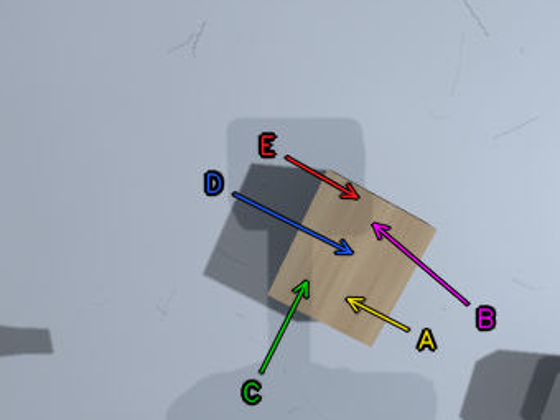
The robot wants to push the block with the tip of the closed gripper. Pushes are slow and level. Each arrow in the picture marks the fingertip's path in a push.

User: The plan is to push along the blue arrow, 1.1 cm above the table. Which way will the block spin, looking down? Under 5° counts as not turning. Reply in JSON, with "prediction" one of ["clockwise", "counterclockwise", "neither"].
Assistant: {"prediction": "neither"}

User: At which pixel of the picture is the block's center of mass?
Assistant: (351, 255)

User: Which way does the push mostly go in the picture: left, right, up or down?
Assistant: right

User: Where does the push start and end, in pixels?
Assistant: From (234, 194) to (351, 252)
